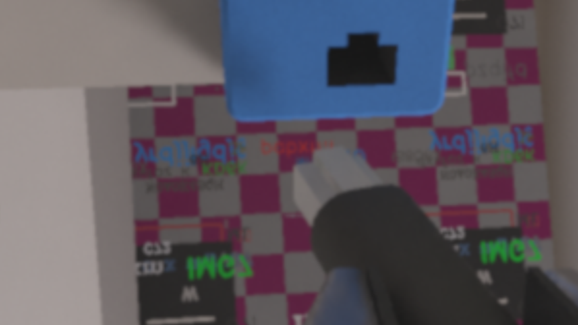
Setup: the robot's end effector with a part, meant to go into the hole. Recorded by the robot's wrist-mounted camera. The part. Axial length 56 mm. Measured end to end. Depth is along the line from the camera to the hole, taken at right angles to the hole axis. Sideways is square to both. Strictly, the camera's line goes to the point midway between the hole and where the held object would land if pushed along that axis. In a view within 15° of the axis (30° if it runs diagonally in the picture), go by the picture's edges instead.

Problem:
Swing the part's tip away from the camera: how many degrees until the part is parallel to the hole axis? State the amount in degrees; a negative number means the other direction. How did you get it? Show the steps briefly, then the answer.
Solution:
Tip at (326,176)
30 mm back along its center line: (402,281)
If it were straight, that would be at (355,273)
The difference has a component of 29.0 px away from the camera
At about 5.9 px/mm, that's 29.0 / 5.9 = 4.9 mm
Its rear end leans asin(4.9 / 30) = 9° that way, so its tip points towards the camera
Final answer: +9
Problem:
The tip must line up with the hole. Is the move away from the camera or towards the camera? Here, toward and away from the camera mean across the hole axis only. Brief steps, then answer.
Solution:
Tip at (326,176), hole at (362,66)
Gap along the axis ≈ 11.7 mm
Pushed straight in, it lands at (317,147)
Its miss has a component of 58.5 px away from the camera
Scale that way ≈ 5.33 px/mm
Offset = 58.5 / 5.33 = 11.0 mm
Final answer: towards
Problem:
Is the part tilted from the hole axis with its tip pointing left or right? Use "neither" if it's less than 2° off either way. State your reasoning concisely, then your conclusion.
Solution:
Tip at (326,176)
30 mm back along its center line: (402,281)
If it were straight, that would be at (355,273)
The difference has a component of 40.1 px right
At about 7.21 px/mm, that's 40.1 / 7.21 = 5.6 mm
Its rear end leans asin(5.6 / 30) = 11° that way, so its tip points left
Final answer: left
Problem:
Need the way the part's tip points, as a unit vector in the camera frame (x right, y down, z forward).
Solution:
[-0.34, -0.58, 0.74]
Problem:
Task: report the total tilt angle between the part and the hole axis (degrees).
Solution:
14°
